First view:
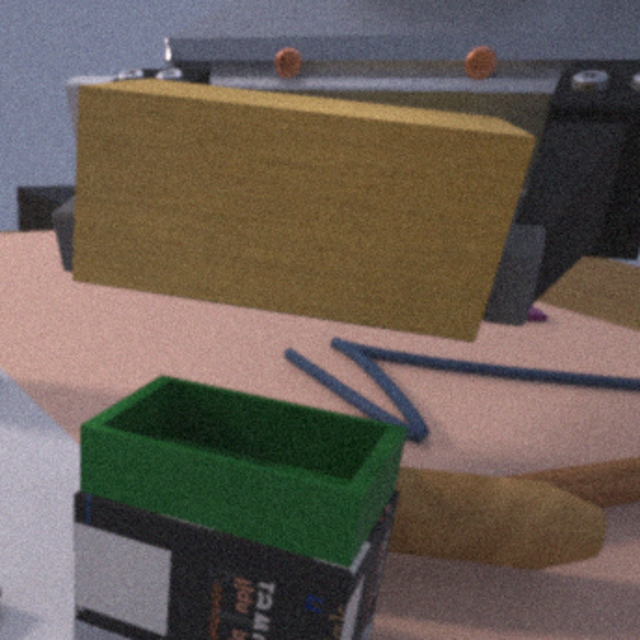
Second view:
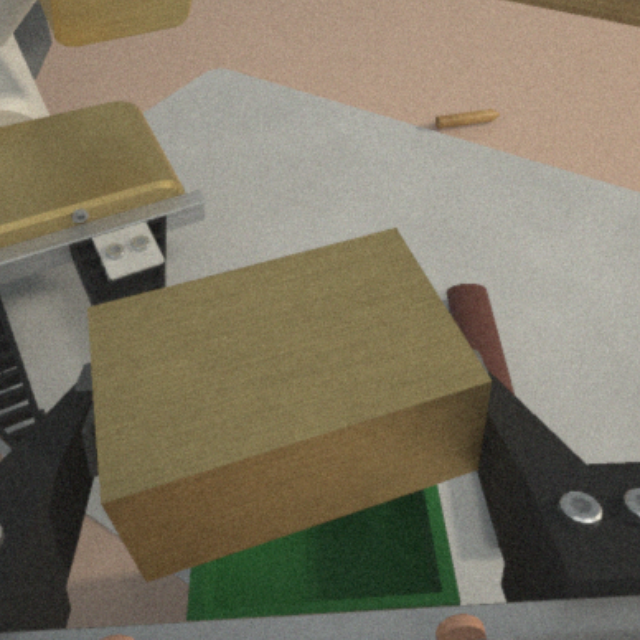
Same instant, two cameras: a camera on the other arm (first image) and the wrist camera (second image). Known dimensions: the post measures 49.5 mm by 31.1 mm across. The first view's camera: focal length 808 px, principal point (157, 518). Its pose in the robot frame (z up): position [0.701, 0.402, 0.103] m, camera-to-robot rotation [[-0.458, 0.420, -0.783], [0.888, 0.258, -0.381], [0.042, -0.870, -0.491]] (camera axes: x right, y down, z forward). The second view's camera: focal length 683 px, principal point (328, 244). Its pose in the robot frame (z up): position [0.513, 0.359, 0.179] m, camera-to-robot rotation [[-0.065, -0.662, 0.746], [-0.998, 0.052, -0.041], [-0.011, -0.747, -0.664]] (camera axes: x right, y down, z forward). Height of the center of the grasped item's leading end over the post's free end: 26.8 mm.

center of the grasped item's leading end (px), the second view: (290, 431)
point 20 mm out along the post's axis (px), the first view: (259, 312)
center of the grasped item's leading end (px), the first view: (279, 280)
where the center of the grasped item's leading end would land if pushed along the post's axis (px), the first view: (260, 441)
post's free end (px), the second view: (319, 527)
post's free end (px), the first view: (247, 426)
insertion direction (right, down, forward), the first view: [-0.04, 0.87, 0.49]
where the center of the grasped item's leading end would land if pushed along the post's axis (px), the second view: (296, 506)
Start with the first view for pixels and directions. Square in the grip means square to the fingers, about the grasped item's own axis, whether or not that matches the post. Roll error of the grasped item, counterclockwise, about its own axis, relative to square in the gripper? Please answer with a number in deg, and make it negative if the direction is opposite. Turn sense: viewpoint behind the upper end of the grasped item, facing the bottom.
+13.9
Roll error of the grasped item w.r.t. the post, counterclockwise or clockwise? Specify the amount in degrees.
counterclockwise, 14.0 degrees
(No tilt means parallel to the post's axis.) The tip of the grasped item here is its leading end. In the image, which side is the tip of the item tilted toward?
Left
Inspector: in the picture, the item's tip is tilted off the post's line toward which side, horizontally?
Left
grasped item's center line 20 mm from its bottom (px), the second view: (277, 358)
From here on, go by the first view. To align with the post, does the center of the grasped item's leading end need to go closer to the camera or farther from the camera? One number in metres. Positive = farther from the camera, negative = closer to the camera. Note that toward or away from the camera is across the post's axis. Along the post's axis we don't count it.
+0.006
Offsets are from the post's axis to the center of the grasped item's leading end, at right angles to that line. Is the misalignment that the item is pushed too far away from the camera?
No
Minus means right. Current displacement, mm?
-3 mm
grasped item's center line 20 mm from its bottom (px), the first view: (303, 136)
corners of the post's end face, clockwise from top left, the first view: (79, 425), (161, 374), (408, 427), (363, 496)
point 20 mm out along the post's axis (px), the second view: (317, 474)
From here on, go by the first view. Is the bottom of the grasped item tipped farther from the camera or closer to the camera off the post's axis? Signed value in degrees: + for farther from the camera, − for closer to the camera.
+1.1
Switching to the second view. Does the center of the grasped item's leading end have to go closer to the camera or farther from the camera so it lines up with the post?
closer
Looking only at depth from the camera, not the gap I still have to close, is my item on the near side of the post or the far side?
It's on the far side.
